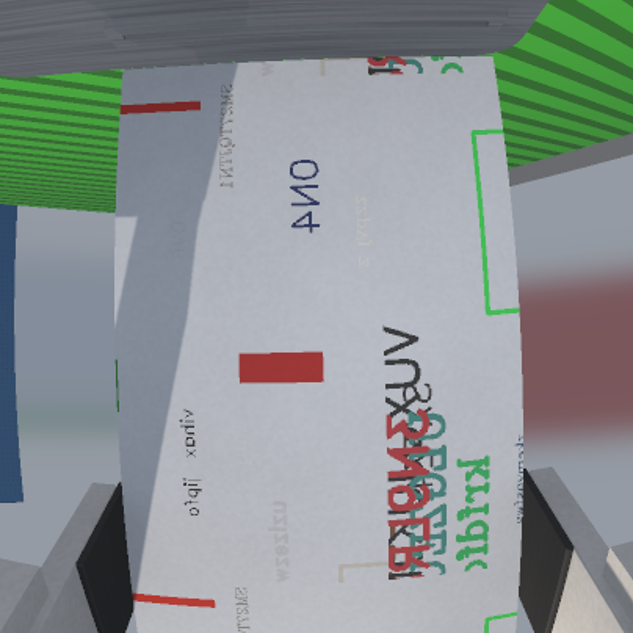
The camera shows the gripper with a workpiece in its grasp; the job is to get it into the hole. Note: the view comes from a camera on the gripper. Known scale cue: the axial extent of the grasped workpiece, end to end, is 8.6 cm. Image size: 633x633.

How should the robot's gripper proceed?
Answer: It's lined up and straight, so guide it straight in.
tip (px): [307, 59]
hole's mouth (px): [305, 26]
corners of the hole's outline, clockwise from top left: [125, 34], [486, 21], [483, 26], [128, 40]
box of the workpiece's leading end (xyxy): [132, 55, 483, 70]
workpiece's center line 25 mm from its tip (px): [314, 236]
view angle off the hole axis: 62.9°
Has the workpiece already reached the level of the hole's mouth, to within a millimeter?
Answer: no
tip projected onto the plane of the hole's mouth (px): [306, 26]
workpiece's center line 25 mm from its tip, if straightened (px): [314, 236]
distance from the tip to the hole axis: 0.0002 m
